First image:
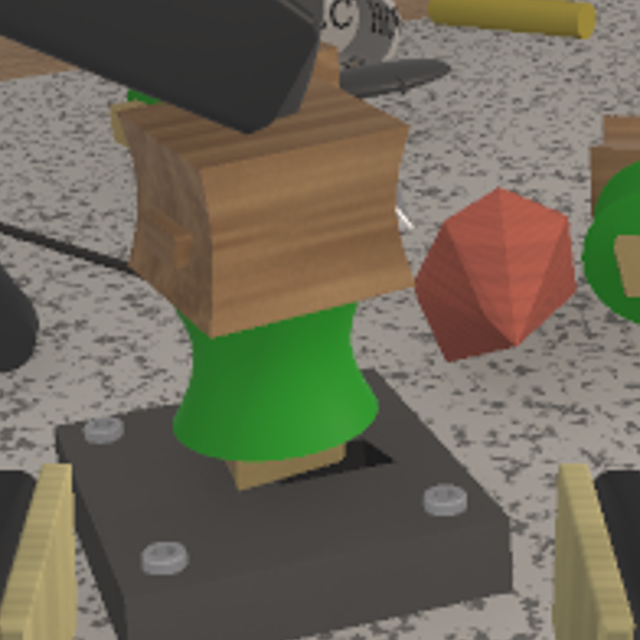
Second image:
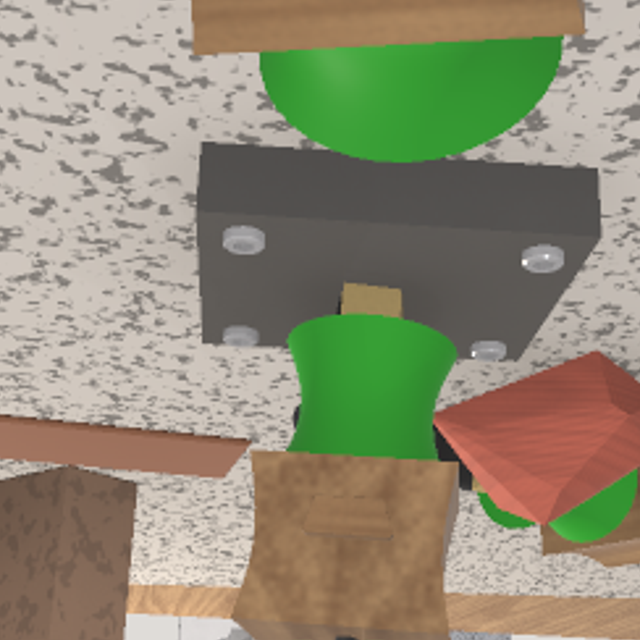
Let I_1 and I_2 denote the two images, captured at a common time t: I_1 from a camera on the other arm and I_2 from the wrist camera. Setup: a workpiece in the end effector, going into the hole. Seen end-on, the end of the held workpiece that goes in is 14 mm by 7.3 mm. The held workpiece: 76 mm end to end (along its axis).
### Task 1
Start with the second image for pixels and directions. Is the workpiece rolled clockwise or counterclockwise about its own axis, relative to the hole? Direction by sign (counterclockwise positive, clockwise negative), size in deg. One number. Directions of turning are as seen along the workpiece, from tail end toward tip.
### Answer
+10

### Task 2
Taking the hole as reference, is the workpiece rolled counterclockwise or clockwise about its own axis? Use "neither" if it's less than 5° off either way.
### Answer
Counterclockwise

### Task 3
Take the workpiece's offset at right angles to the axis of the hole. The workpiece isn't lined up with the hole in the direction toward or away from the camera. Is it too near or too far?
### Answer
Too near

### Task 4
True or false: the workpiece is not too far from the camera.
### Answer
True

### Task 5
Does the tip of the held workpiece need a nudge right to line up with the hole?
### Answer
No
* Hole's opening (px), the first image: (328, 460)
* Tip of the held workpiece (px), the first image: (278, 463)
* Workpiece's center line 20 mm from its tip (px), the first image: (270, 307)
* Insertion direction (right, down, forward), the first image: [0.06, 0.98, 0.20]
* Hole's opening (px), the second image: (363, 317)
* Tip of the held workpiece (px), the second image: (375, 304)
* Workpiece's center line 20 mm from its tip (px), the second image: (363, 452)
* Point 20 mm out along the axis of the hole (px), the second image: (360, 461)
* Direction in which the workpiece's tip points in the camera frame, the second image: [0.09, -0.93, 0.36]
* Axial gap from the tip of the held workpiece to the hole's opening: 0 mm
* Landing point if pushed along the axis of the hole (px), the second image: (376, 301)
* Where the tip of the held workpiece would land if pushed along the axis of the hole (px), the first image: (278, 466)

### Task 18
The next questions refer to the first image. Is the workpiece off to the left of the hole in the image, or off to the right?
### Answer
It's off to the left.

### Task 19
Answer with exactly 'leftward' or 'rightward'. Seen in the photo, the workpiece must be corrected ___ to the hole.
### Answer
rightward
